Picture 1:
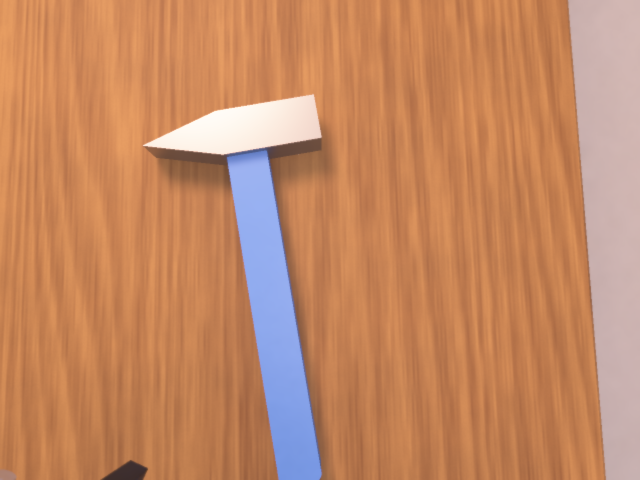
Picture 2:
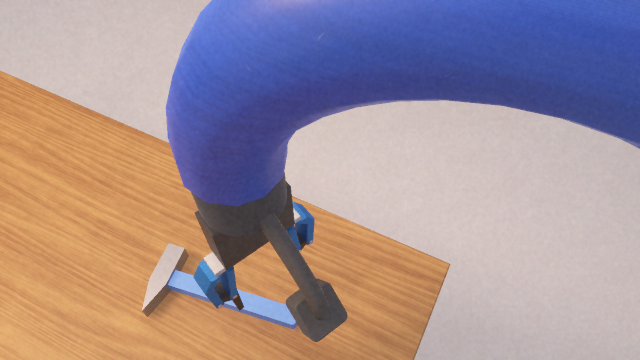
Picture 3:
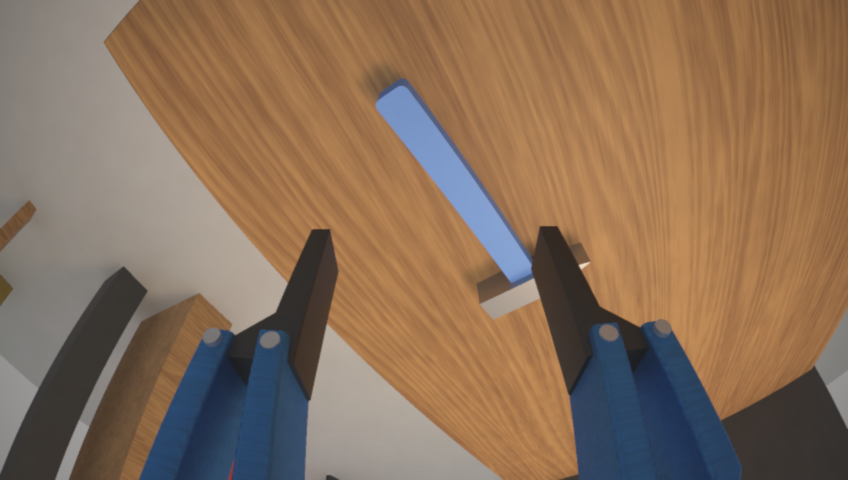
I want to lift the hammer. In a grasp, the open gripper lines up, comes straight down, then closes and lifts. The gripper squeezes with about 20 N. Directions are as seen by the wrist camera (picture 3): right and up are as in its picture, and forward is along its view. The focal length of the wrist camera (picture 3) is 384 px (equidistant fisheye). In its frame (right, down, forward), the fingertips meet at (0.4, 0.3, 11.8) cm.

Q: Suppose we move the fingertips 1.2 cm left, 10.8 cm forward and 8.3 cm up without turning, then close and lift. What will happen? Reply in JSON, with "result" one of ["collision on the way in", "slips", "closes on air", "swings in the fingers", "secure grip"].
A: {"result": "swings in the fingers"}
